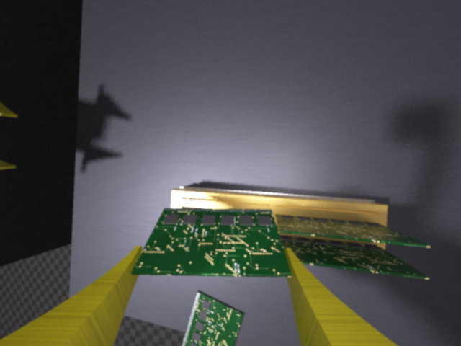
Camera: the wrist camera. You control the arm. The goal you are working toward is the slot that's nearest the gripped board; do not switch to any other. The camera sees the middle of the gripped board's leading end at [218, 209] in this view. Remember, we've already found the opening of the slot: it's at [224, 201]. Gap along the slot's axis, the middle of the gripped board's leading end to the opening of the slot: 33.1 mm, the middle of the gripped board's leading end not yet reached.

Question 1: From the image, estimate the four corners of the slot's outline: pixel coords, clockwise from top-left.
[183, 196], [267, 203], [267, 205], [183, 199]
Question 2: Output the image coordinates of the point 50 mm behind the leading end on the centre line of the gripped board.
[212, 260]
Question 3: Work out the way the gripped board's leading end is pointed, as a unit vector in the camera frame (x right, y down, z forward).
[0.01, -0.43, 0.90]
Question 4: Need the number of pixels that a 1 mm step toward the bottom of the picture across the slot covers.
1.0
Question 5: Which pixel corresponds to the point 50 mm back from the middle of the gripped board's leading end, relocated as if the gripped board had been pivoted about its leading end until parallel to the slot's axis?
[198, 224]
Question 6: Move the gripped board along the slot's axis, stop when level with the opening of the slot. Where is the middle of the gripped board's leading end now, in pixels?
[225, 203]
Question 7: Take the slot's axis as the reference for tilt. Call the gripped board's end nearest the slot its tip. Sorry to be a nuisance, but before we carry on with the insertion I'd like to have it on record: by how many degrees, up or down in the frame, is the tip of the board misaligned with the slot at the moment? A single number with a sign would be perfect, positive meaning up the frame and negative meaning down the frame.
+26°
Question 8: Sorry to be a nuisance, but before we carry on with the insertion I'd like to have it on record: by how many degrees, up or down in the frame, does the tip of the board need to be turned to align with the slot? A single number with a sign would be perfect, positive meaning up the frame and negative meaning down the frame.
-26°
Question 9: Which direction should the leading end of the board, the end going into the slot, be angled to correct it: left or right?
right
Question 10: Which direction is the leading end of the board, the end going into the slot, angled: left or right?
left
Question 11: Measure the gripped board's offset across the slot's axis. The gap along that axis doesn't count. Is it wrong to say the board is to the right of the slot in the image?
No
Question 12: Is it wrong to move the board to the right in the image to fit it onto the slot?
Yes
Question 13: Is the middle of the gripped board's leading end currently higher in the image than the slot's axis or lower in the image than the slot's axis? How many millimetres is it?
lower, 2.2 mm
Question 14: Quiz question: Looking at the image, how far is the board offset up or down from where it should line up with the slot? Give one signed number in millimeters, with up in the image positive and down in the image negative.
-2.2 mm
